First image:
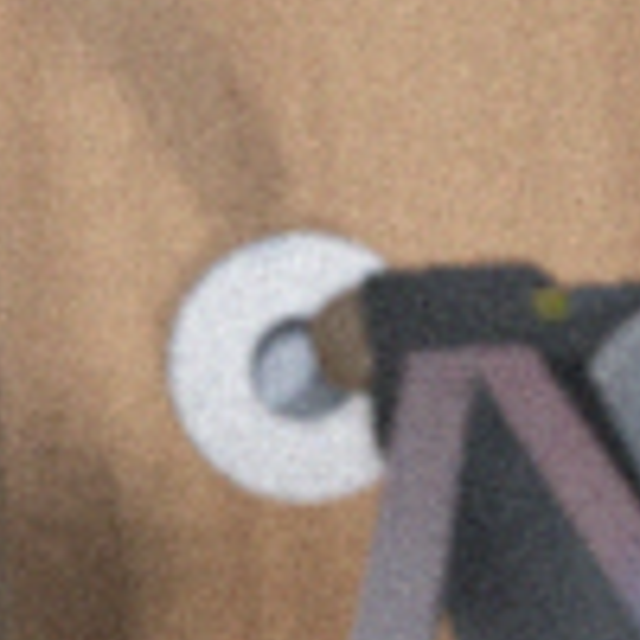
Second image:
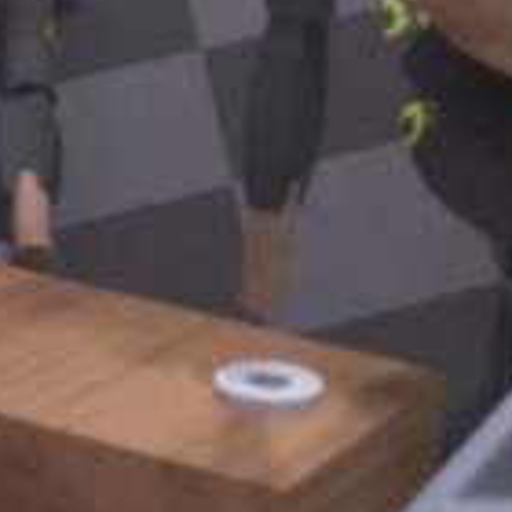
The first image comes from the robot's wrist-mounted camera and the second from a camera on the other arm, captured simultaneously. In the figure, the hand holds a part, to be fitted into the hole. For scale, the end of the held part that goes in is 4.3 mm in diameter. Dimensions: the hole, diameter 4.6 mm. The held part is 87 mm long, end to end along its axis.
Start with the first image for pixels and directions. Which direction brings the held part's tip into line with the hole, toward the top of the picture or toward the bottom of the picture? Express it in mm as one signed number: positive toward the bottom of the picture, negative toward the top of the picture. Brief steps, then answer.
Tip at (362, 337), hole at (304, 368)
Gap along the axis ≈ 8.0 mm
Pushed straight in, it lands at (321, 327)
Its miss has a component of 40.6 px toward the top of the picture
Scale that way ≈ 24.6 px/mm
Offset = 40.6 / 24.6 = 1.7 mm
Answer: +1.7
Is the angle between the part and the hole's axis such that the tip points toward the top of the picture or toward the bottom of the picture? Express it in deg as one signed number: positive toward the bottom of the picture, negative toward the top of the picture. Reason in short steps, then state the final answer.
Tip at (362, 337)
30 mm back along its center line: (521, 388)
If it were straight, that would be at (557, 387)
The difference has a component of 0.5 px toward the bottom of the picture
At about 31.76 px/mm, that's 0.5 / 31.76 = 0.0 mm
Its back end leans asin(0.0 / 30) = 0° that way
Answer: 0
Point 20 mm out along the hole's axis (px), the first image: (411, 401)
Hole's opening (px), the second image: (269, 380)
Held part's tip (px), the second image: (261, 307)
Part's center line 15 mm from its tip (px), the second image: (280, 161)
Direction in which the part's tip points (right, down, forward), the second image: [-0.17, 0.95, 0.26]
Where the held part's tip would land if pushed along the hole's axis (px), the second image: (254, 383)
